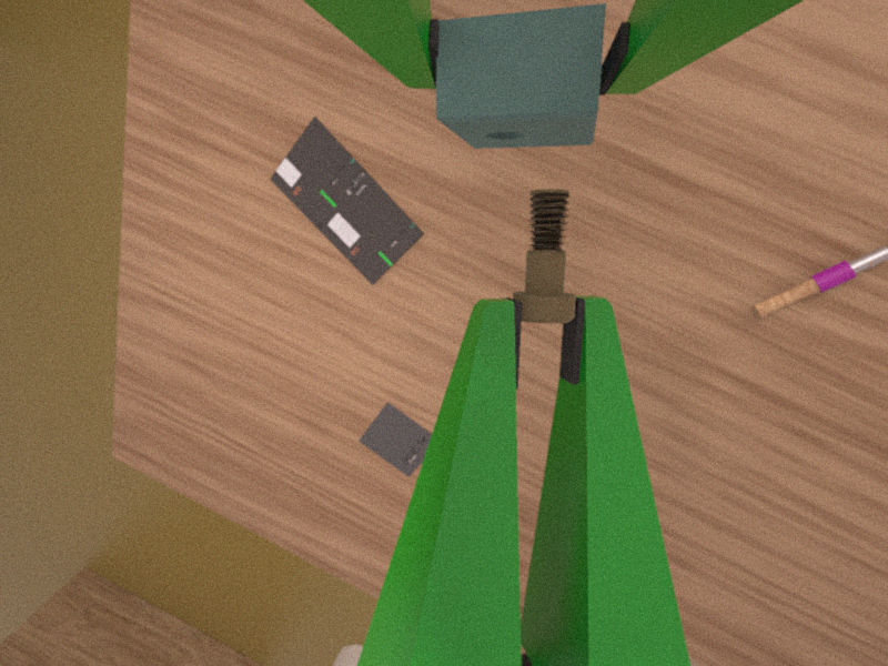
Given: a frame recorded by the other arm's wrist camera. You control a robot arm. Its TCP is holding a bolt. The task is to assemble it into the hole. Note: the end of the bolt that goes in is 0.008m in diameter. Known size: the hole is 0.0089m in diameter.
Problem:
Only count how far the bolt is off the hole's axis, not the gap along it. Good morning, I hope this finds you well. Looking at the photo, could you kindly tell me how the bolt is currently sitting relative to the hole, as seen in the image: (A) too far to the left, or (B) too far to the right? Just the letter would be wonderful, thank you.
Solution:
B
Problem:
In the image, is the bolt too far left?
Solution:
No
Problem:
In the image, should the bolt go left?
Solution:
Yes
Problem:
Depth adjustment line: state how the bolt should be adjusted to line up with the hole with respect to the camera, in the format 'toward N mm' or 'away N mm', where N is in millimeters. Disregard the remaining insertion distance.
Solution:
away 19.0 mm
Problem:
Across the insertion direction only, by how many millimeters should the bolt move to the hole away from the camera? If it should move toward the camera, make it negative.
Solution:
+19.0 mm
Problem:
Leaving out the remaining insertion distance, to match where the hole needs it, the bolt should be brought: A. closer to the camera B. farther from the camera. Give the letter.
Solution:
B
